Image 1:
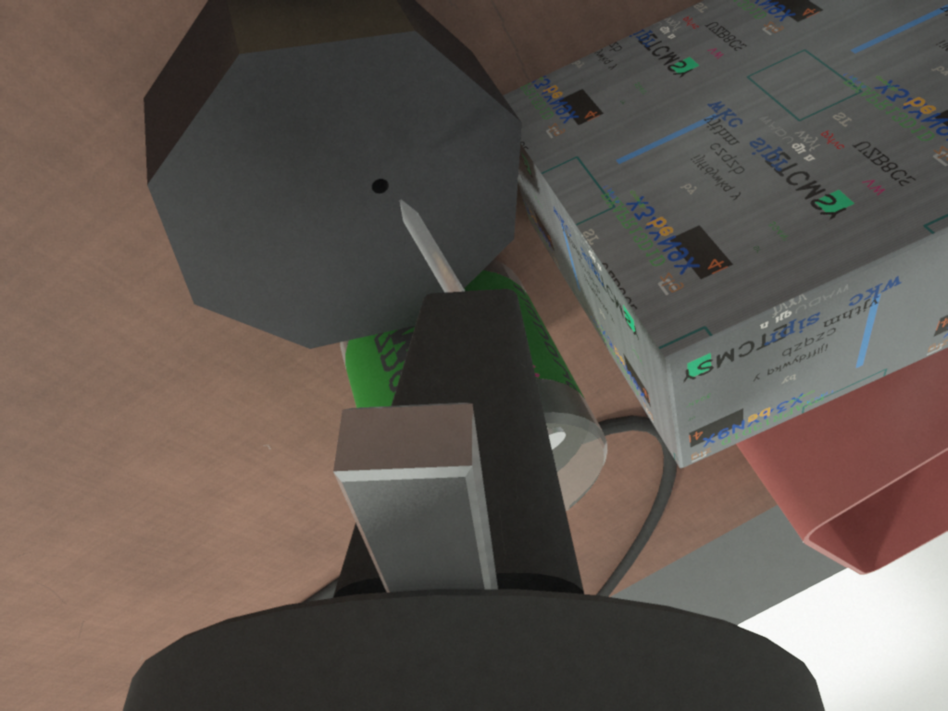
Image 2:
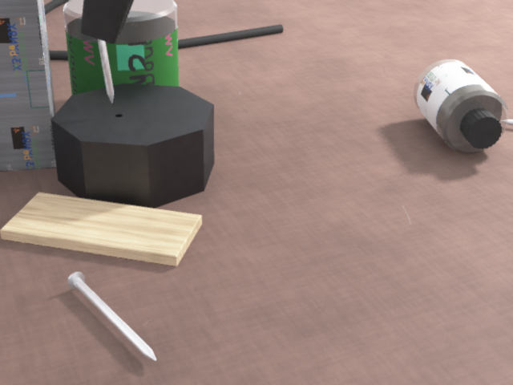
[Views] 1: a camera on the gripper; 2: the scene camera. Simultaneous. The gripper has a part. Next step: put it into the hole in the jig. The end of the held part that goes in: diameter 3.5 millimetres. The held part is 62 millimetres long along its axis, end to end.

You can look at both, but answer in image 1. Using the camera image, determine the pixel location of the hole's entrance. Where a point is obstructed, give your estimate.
(380,186)
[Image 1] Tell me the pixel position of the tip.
(400,200)
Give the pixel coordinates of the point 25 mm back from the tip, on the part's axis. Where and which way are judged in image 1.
(452,287)
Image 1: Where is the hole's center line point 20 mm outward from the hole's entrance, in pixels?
(403,243)
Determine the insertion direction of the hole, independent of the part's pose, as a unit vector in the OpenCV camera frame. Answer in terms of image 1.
[-0.31, -0.71, 0.63]
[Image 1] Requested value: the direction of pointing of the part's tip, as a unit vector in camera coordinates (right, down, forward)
[-0.44, -0.77, 0.46]
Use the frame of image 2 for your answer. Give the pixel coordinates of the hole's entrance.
(118,115)
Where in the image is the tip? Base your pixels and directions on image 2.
(112,103)
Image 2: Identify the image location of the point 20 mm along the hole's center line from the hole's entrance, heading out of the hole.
(116,77)
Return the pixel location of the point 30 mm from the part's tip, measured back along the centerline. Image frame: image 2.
(101,42)
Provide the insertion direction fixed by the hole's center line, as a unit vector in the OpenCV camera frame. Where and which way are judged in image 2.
[-0.02, 0.88, 0.48]
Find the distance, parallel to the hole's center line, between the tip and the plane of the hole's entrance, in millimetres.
7 mm
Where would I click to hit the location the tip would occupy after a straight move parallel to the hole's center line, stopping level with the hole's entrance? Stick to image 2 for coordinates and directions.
(113,115)
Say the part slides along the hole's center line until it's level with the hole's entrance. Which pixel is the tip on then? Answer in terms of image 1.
(393,182)
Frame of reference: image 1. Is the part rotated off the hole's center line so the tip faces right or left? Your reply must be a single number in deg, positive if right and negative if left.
-6
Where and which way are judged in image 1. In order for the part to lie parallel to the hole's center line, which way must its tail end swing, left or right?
left
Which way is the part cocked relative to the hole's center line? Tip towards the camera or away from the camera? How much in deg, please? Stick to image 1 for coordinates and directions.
towards, 11°
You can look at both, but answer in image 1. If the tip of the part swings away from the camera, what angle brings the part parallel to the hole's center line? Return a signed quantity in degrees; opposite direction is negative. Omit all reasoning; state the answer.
11
